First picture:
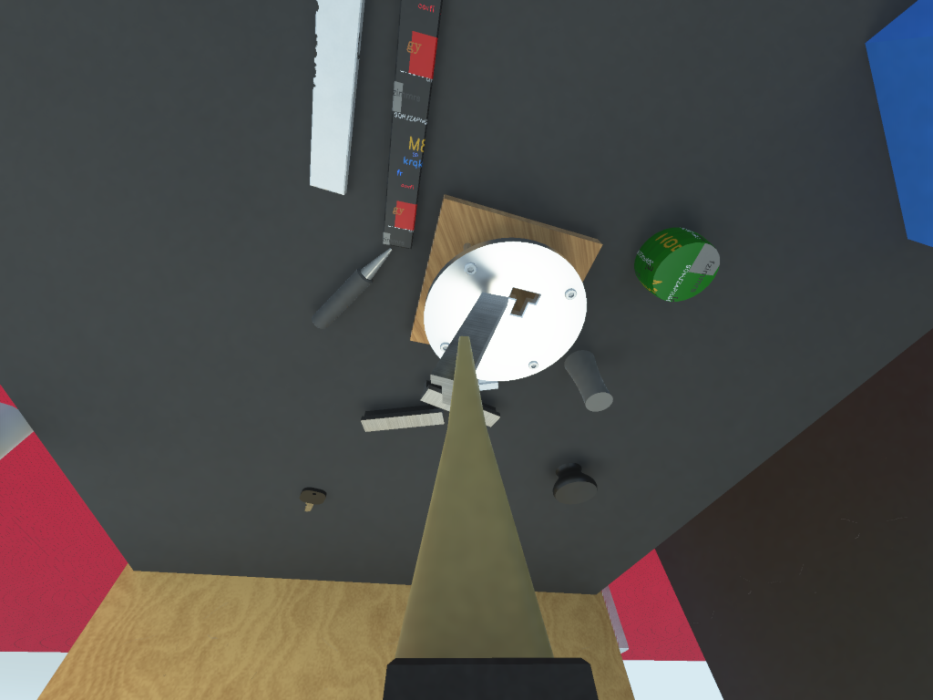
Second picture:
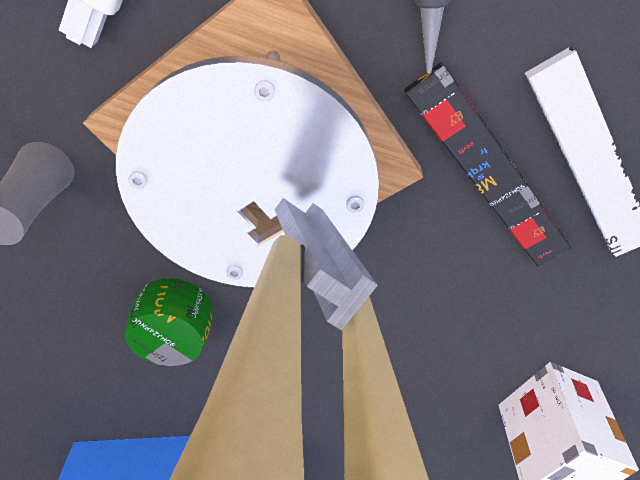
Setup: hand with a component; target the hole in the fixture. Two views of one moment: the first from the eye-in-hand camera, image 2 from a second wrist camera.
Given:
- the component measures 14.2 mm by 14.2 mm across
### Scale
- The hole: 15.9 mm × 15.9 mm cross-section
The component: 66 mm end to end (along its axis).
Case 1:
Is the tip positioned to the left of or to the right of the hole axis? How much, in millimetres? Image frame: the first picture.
14.3 mm left
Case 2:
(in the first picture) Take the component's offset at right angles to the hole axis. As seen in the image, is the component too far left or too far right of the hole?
Too far left
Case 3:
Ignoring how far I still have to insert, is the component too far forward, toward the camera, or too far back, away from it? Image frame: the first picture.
It's too far forward.
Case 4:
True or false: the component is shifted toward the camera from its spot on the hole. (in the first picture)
True
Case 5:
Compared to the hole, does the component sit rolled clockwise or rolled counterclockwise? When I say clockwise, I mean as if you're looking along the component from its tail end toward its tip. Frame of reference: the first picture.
counterclockwise
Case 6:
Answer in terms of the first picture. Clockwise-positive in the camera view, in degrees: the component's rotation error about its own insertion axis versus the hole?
-15°
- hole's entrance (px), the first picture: (521, 303)
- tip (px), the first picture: (494, 306)
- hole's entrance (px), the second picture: (260, 221)
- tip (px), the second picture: (294, 214)
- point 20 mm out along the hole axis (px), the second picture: (254, 255)
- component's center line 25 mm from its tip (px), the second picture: (307, 237)
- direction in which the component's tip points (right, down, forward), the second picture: [-0.19, -0.32, 0.93]
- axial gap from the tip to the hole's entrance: 9.6 mm
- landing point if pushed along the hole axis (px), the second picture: (296, 199)
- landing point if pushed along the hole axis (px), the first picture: (492, 297)
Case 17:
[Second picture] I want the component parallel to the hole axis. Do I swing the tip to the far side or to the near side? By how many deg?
20° to the near side
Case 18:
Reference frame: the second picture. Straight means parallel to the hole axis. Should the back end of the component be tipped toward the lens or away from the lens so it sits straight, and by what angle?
Away from the lens, 20°
